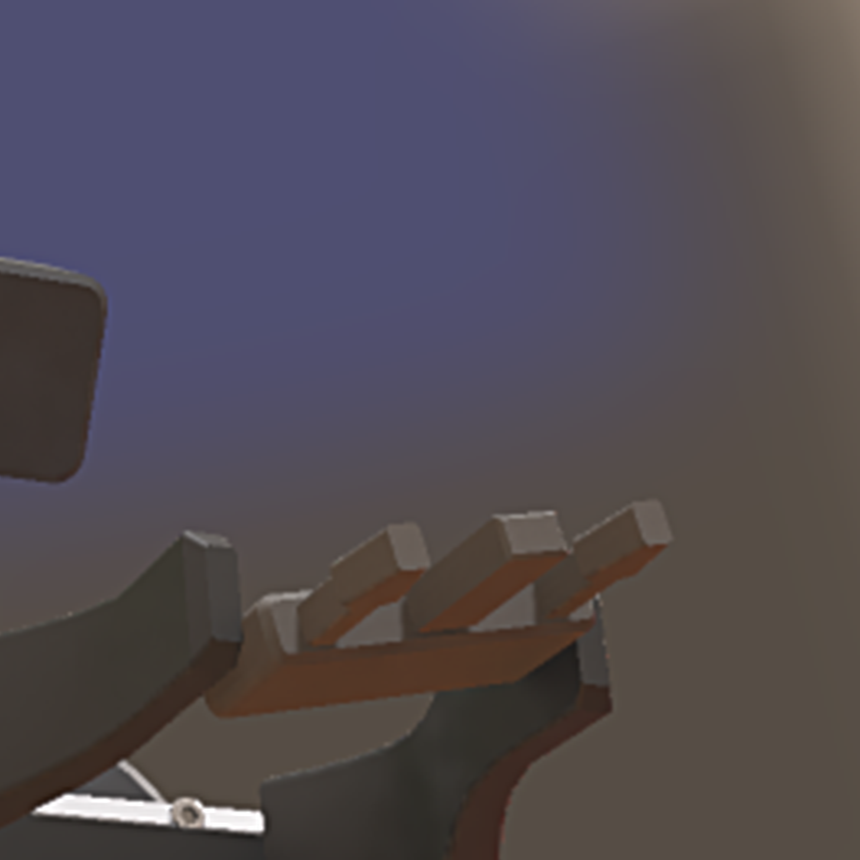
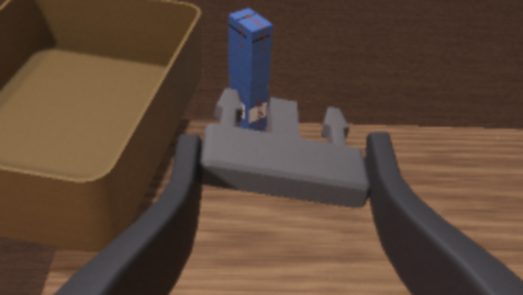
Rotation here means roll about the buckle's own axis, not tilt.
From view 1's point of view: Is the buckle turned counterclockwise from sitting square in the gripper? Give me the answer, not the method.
Yes
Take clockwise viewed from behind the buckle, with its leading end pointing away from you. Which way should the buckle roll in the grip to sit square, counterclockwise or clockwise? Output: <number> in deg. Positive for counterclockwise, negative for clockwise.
13
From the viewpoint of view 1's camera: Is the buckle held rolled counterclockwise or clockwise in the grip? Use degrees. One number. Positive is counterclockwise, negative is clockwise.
13
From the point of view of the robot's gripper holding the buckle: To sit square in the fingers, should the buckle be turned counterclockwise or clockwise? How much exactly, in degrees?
13° counterclockwise
